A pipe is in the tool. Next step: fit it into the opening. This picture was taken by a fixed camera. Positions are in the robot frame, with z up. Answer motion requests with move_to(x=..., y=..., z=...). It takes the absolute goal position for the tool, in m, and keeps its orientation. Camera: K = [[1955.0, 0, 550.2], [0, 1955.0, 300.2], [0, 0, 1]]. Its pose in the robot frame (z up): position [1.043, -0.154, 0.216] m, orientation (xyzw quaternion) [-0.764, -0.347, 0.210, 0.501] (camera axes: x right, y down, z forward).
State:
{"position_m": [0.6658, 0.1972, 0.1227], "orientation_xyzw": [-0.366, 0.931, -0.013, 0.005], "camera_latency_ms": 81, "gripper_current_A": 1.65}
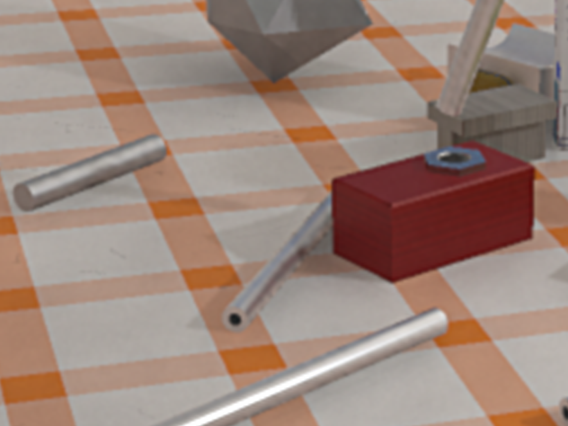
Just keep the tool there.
move_to(x=0.6658, y=0.1972, z=0.1227)
